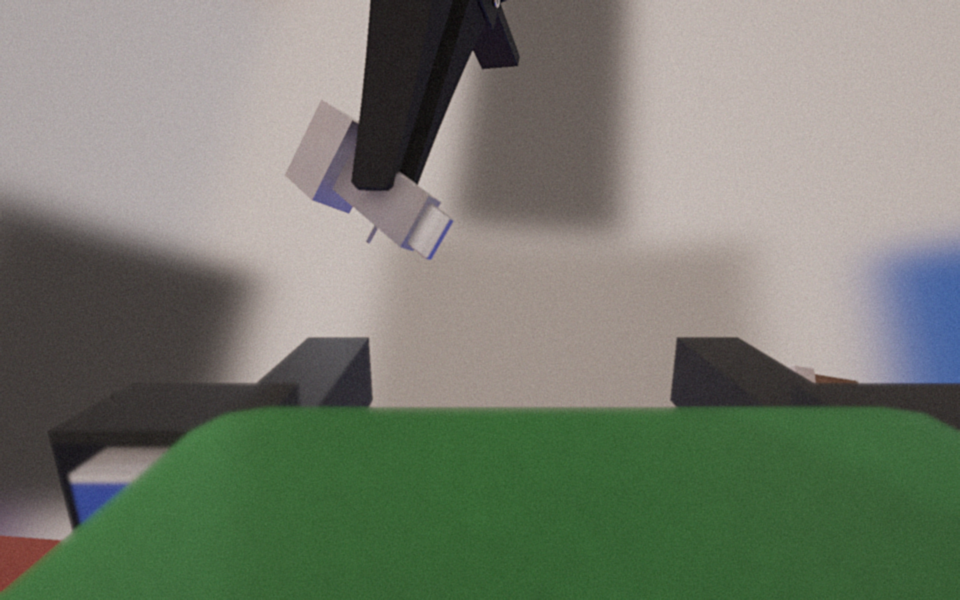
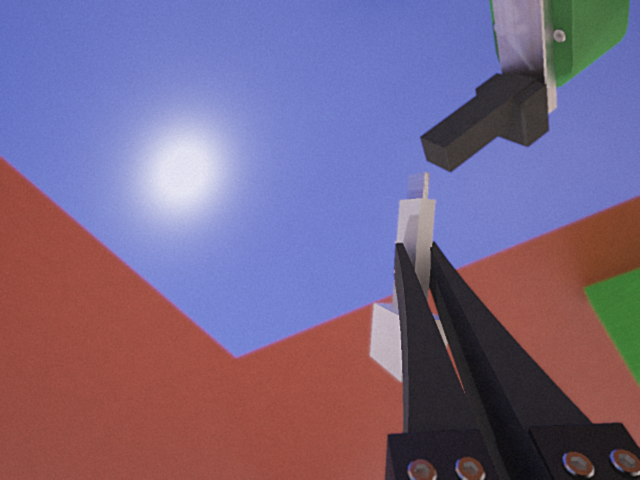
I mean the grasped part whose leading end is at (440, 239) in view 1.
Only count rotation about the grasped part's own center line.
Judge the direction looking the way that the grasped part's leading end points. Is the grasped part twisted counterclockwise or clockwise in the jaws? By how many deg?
13 degrees clockwise
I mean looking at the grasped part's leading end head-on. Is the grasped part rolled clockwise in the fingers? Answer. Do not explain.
No
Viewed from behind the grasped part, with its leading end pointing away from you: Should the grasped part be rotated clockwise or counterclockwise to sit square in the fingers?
Counterclockwise
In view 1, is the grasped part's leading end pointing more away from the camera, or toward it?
Toward
